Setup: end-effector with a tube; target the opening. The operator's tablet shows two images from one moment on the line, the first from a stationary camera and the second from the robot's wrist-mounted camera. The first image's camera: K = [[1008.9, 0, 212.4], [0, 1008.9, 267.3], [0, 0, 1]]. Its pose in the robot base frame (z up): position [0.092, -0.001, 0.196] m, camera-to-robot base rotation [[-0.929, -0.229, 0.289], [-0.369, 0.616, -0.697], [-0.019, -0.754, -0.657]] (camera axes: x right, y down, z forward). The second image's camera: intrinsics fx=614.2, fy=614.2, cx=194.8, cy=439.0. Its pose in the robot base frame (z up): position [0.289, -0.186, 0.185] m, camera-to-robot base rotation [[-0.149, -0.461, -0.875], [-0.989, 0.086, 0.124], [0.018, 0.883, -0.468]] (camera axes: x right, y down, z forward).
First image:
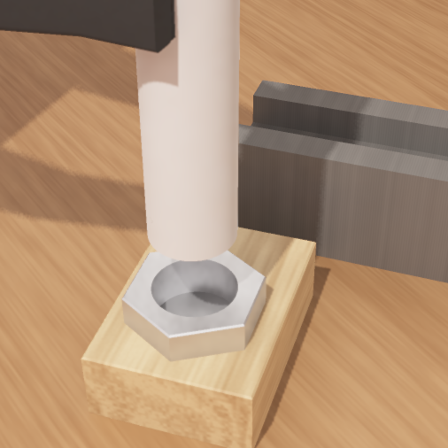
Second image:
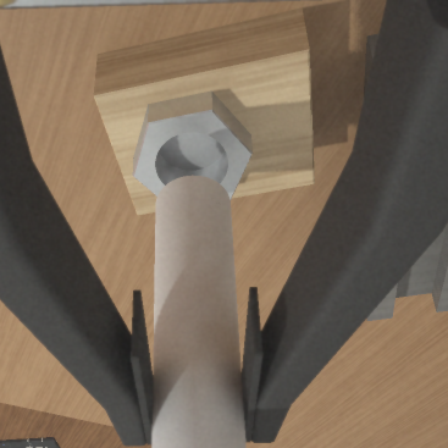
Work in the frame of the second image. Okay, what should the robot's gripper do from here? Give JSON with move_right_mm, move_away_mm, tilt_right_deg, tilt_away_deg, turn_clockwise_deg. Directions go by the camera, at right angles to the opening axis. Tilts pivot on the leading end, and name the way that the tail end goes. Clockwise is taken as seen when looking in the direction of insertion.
{"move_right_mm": -0.1, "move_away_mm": 0.0, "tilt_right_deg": 0, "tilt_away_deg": -1, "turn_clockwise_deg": 0}
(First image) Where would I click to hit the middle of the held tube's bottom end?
(192, 231)
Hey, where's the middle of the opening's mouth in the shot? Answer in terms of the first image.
(194, 286)
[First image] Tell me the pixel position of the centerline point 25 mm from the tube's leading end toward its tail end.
(190, 143)
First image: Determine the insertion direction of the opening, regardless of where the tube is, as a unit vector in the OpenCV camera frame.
[0.02, 0.75, 0.66]
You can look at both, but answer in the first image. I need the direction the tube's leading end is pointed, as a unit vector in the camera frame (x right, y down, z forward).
[0.01, 0.75, 0.66]
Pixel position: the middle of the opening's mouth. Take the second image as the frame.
(191, 165)
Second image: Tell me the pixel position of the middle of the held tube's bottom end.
(193, 207)
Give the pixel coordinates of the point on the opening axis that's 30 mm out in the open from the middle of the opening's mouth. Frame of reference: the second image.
(193, 239)
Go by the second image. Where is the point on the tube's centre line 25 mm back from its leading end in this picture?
(194, 274)
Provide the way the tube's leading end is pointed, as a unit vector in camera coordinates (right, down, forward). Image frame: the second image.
[-0.02, -0.89, 0.46]
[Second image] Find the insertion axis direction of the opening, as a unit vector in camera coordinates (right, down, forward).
[-0.02, -0.88, 0.47]
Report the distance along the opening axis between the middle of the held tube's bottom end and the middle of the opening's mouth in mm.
17 mm
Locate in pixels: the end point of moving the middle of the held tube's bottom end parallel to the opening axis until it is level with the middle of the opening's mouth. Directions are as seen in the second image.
(192, 165)
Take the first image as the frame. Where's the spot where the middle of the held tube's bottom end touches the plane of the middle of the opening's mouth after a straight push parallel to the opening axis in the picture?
(194, 286)
